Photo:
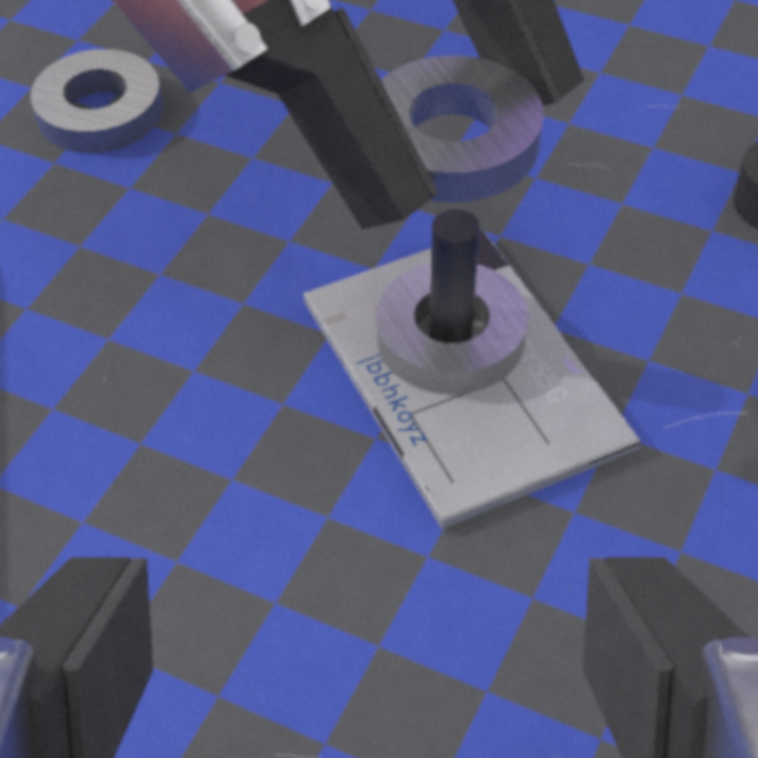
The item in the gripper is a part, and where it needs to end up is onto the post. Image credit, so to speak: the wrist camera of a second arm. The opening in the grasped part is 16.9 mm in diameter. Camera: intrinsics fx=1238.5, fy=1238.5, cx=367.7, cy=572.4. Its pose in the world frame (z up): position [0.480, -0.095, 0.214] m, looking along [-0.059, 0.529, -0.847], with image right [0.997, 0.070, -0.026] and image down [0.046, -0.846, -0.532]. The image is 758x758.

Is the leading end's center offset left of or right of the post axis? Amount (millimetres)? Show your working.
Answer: Leading end at [452, 143], post at [455, 225]
Gap along the axis ≈ 17.9 mm
Pushed straight on, it lands at [449, 215]
Its miss has a component of 6.7 px left
Scale that way ≈ 4.88 px/mm
Offset = 6.7 / 4.88 = 1.4 mm
Answer: left, 1.4 mm
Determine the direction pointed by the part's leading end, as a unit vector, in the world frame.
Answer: [0.00, 0.01, -1.00]
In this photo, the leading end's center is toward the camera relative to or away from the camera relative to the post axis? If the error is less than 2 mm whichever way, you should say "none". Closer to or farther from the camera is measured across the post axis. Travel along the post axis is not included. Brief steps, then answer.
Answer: Leading end at [452, 143], post at [455, 225]
Gap along the axis ≈ 17.9 mm
Pushed straight on, it lands at [449, 215]
Its miss has a component of 10.1 px away from the camera
Scale that way ≈ 3.39 px/mm
Offset = 10.1 / 3.39 = 3.0 mm
Answer: away
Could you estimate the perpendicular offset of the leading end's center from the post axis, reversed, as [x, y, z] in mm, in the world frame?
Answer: [1.4, -3.0, 0.0]
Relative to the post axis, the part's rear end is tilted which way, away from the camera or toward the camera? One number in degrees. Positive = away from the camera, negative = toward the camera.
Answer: 0
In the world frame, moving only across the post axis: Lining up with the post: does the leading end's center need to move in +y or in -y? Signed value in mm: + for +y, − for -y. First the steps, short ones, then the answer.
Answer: Move right ≈ 1.4 mm, along [1.00, 0.01, 0.00]
Move away from the camera ≈ -3.0 mm, along [-0.01, 1.00, 0.00]
y: 1.4 × 0.01 + -3.0 × 1.0 = -3.0 mm
Answer: -3.0
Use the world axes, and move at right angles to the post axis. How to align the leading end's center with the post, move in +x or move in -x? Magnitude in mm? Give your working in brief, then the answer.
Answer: Move right ≈ 1.4 mm, along [1.00, 0.01, 0.00]
Move away from the camera ≈ -3.0 mm, along [-0.01, 1.00, 0.00]
x: 1.4 × 1.0 + -3.0 × -0.01 = 1.4 mm
Answer: +x, 1.4 mm
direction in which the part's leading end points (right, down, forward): [0.03, 0.53, 0.85]
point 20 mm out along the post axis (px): [459, 144]
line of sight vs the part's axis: 51°
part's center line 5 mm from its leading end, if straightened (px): [453, 121]
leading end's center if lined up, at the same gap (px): [458, 153]
